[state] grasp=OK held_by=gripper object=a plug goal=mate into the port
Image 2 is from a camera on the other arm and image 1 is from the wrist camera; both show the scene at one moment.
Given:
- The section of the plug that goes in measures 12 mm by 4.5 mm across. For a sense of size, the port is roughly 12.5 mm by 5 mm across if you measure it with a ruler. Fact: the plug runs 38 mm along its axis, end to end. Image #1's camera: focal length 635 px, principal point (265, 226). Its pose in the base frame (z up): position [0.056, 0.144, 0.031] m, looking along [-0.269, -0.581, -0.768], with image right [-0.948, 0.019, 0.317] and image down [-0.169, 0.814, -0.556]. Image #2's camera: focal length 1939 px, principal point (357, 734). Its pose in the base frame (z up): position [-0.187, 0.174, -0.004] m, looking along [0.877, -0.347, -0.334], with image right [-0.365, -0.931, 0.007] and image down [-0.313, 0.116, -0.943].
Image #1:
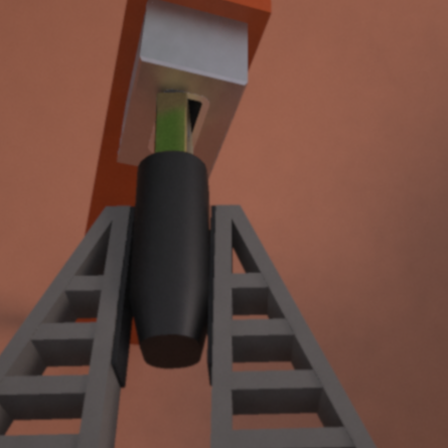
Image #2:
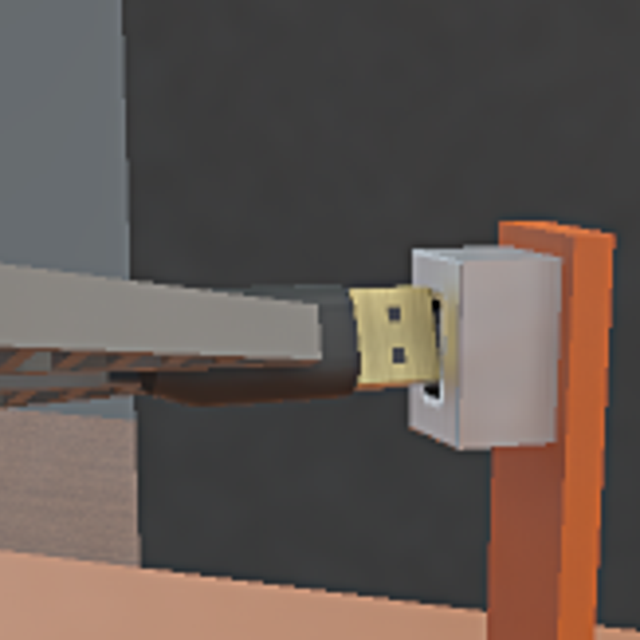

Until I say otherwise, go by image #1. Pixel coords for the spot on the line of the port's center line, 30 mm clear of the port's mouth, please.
(163, 294)
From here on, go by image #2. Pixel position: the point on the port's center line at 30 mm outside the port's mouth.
(210, 360)
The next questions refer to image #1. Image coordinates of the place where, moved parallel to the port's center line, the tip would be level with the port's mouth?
(175, 118)
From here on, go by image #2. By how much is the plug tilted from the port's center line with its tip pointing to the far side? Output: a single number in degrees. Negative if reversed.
3
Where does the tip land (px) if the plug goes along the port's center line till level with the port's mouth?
(431, 335)
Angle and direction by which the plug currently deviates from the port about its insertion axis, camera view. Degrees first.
17° counterclockwise
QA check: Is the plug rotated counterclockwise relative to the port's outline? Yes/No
Yes
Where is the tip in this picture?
(429, 335)
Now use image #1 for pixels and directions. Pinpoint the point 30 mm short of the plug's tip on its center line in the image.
(172, 291)
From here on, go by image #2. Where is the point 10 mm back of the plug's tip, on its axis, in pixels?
(358, 339)
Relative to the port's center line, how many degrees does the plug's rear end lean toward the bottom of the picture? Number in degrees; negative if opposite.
0
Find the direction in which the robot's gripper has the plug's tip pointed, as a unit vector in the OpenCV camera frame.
[0.91, -0.13, 0.39]
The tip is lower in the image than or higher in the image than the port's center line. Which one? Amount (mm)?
Higher, 1.6 mm
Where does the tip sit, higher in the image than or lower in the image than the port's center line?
Higher
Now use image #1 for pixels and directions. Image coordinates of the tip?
(175, 120)
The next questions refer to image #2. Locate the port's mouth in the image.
(433, 348)
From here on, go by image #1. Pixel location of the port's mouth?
(177, 126)
